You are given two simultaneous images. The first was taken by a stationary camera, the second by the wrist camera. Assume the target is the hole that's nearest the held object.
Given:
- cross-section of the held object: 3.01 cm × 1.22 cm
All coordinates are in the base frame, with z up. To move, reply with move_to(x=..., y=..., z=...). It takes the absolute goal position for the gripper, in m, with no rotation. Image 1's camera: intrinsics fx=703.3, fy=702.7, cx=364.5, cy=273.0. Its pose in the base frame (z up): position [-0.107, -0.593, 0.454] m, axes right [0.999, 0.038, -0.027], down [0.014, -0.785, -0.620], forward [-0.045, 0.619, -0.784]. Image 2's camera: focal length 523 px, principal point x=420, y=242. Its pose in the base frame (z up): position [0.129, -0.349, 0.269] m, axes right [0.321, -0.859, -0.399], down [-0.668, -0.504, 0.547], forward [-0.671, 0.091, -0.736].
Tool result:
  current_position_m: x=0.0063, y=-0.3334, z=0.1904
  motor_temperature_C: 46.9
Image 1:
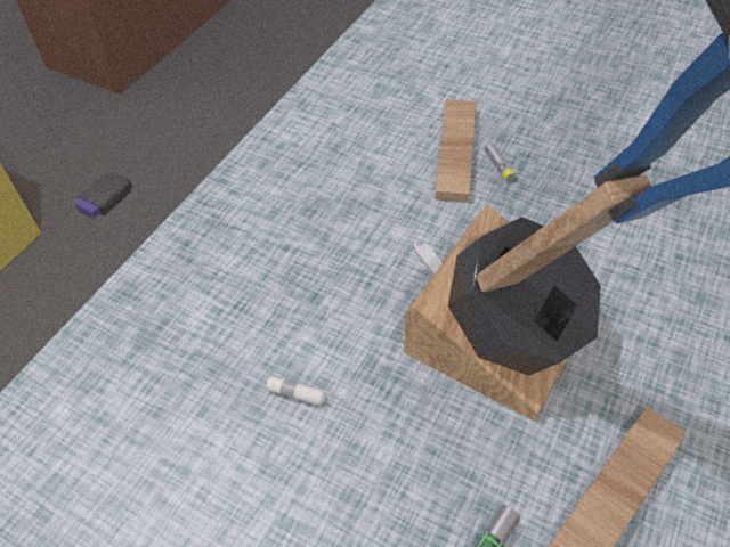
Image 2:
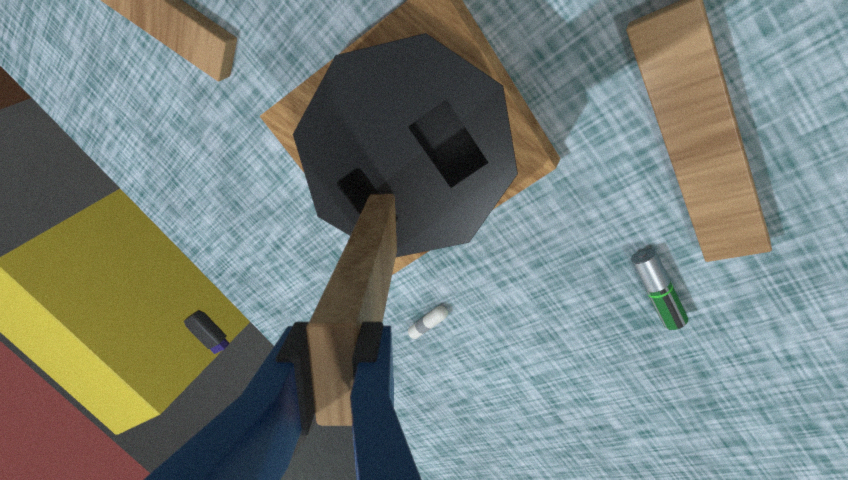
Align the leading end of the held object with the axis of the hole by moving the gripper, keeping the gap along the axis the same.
move_to(x=0.0131, y=-0.3221, z=0.1903)

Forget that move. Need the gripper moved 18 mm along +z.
move_to(x=0.0063, y=-0.3334, z=0.2084)
